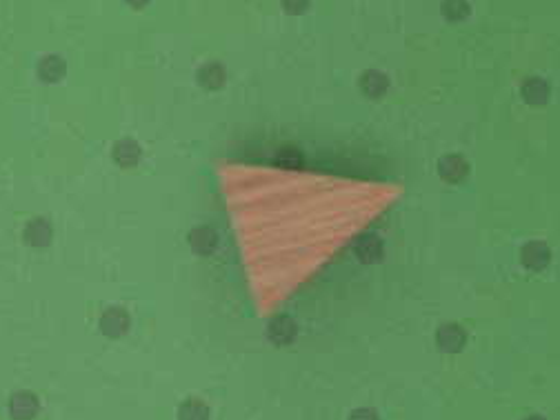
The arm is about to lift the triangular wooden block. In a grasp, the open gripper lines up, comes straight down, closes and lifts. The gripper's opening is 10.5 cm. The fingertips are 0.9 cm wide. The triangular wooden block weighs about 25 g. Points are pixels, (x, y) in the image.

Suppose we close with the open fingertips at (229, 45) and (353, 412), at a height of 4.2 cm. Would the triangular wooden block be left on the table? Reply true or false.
true
